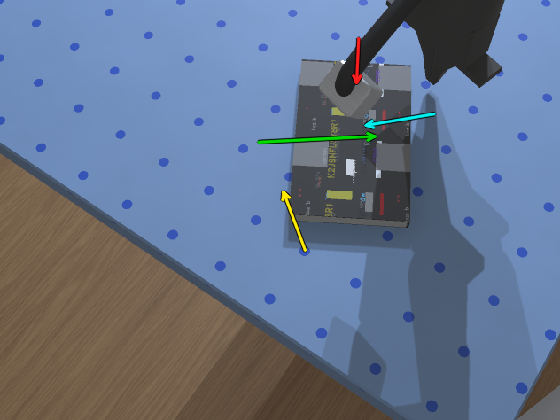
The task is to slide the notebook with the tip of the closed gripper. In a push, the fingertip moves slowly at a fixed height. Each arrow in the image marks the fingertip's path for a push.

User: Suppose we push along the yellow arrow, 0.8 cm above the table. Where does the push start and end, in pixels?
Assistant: From (305, 250) to (283, 192)

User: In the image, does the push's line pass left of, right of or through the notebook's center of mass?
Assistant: Left of it

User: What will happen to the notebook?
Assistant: It slides, and turns clockwise by about 15° (seen from above).
